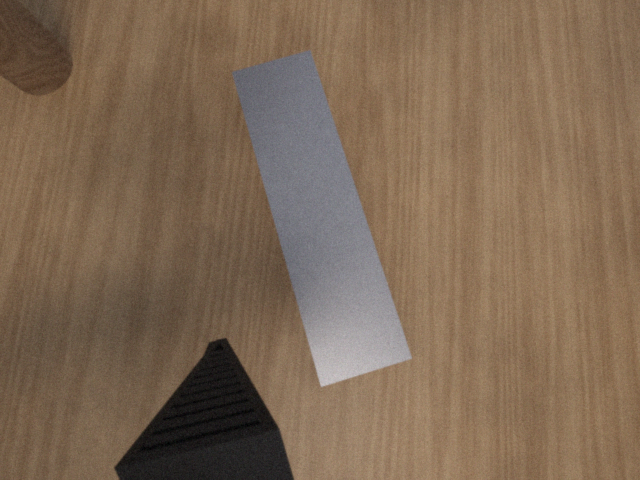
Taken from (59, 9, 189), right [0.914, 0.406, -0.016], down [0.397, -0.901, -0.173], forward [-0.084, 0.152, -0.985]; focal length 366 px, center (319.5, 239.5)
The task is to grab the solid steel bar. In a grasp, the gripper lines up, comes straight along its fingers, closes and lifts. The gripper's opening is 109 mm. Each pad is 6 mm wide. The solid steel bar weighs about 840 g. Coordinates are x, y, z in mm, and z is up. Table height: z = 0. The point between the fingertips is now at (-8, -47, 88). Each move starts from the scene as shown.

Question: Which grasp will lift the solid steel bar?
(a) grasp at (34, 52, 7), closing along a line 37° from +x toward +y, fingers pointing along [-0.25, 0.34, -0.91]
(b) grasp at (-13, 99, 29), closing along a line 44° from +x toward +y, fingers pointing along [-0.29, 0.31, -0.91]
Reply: (a)

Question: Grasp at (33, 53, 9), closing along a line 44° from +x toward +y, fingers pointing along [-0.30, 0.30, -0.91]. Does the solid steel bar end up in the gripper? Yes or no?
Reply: Yes
